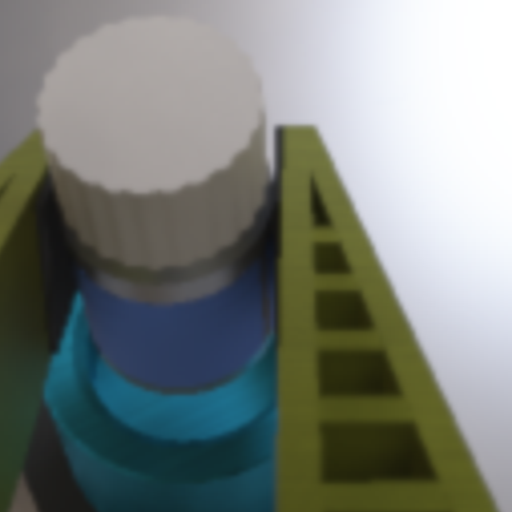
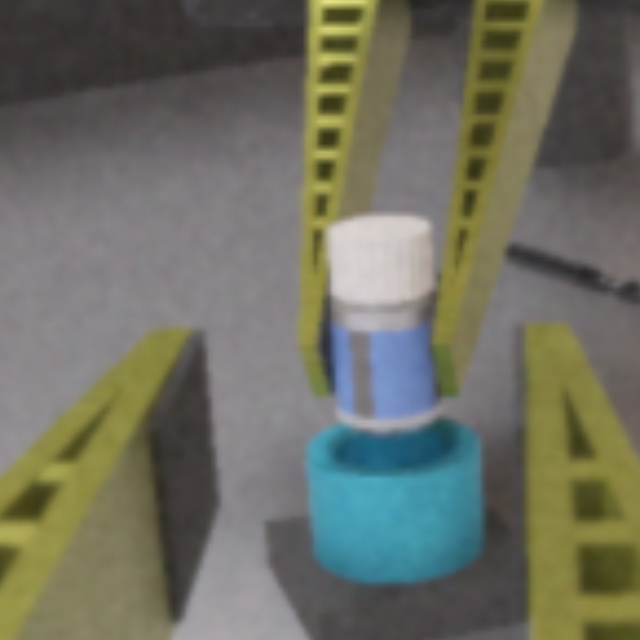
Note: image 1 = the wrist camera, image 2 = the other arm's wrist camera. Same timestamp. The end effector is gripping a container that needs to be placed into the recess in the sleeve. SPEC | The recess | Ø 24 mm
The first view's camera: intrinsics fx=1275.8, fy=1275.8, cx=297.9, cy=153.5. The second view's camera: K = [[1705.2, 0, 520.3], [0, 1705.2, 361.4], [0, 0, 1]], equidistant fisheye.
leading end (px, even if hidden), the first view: (185, 318)
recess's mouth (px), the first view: (189, 337)
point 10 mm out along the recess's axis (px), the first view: (182, 293)
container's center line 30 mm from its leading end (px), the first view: (160, 161)
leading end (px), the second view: (391, 419)
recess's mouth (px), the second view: (392, 443)
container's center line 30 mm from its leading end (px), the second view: (381, 274)
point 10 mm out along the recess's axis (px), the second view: (389, 396)
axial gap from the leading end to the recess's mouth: 5 mm
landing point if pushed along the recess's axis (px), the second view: (392, 443)
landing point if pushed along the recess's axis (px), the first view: (189, 338)
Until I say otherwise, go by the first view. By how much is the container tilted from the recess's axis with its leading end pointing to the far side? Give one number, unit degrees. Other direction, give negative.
0
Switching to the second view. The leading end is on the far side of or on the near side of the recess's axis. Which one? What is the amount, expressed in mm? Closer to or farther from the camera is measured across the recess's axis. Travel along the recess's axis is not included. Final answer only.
0 mm
